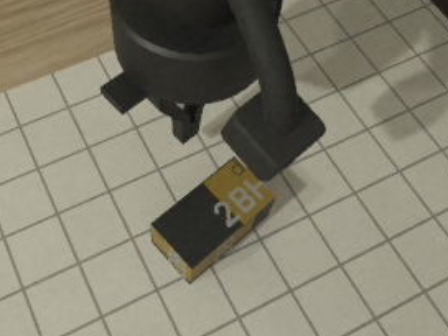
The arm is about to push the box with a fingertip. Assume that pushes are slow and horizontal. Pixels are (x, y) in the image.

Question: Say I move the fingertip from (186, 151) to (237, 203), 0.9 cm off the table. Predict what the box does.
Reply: It slides, and turns clockwise by about 30° (seen from above).
